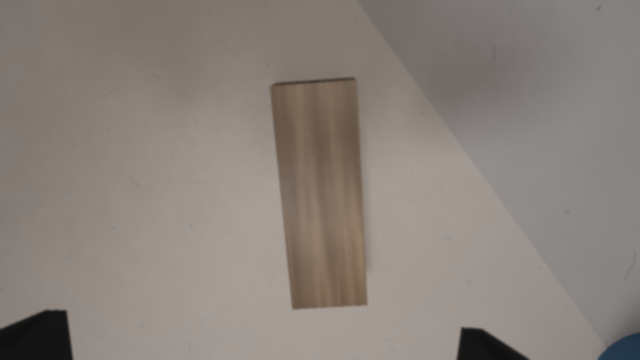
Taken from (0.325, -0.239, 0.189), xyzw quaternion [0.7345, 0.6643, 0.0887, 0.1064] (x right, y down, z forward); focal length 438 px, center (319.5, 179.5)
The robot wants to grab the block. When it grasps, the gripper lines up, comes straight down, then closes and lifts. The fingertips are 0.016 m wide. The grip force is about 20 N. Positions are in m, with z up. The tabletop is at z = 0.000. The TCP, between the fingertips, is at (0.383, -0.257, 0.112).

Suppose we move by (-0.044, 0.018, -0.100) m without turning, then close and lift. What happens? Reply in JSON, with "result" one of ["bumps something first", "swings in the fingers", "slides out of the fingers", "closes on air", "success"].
{"result": "success"}

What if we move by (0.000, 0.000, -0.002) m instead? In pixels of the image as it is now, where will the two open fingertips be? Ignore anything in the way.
(76, 337) and (453, 354)

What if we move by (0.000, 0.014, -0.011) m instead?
(157, 308) and (504, 323)

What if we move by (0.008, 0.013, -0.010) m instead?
(159, 340) and (502, 354)

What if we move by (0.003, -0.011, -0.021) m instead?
(78, 305) and (388, 318)

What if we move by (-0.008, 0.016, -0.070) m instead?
(220, 194) and (445, 203)

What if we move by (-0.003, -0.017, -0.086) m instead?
(148, 204) and (349, 212)
